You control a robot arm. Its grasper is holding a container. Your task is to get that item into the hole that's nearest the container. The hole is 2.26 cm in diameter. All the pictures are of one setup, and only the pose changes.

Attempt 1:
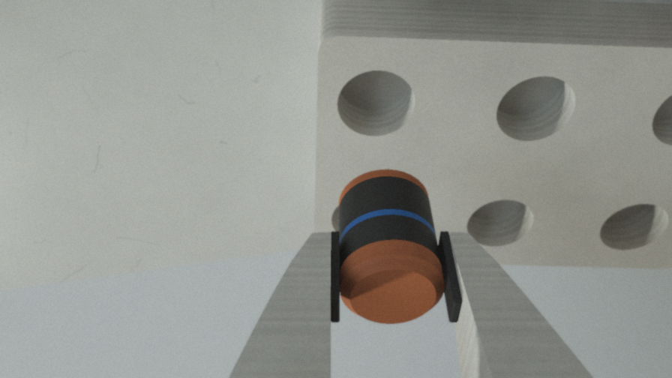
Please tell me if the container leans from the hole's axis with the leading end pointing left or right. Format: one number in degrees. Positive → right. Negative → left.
0
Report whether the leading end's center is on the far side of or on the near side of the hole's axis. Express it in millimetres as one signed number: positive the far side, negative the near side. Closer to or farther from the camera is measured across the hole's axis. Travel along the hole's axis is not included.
0.4
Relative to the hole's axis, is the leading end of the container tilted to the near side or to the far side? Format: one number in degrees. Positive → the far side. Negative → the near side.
0
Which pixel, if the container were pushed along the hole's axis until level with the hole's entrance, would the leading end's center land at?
(374, 105)

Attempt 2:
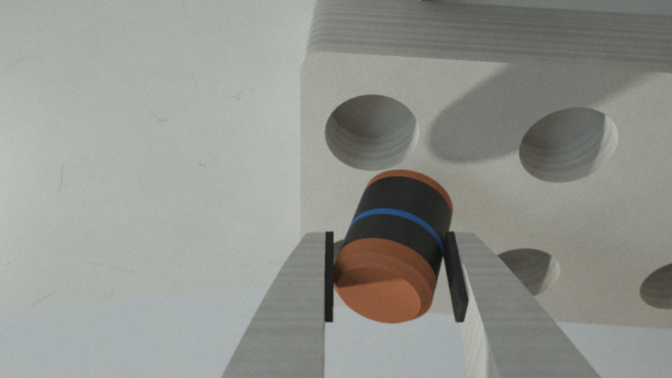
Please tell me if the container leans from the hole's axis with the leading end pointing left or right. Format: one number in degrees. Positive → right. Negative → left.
14
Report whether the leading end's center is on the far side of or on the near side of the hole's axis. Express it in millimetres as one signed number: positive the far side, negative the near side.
11.9
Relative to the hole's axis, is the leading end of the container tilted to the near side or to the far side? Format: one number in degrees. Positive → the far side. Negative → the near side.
0
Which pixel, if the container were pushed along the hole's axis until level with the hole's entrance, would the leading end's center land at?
(407, 171)

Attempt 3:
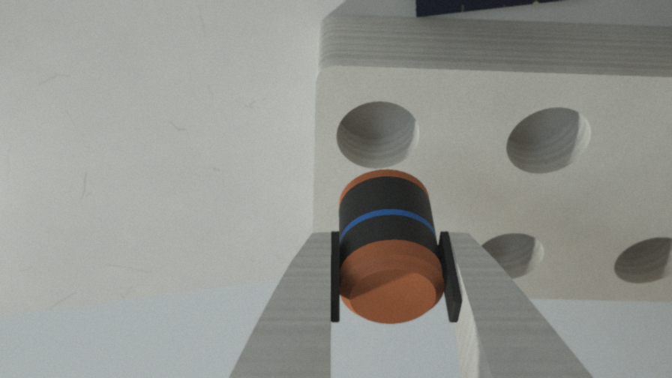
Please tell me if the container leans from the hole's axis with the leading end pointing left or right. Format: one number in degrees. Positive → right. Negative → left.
0
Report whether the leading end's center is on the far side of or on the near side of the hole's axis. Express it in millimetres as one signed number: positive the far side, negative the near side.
0.0
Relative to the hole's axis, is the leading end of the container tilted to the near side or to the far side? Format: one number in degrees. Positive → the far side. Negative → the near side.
0
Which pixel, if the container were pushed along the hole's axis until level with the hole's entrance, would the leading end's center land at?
(377, 136)
